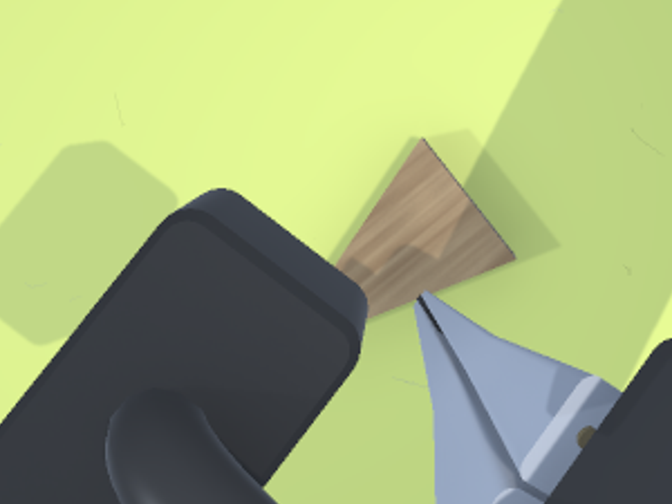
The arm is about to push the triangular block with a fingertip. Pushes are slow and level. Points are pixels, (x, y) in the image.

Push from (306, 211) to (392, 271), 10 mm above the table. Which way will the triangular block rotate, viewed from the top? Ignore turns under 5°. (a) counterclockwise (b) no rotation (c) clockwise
a

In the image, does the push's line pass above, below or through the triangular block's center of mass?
Below it

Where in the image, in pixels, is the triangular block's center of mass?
(406, 247)

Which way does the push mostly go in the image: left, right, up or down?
right
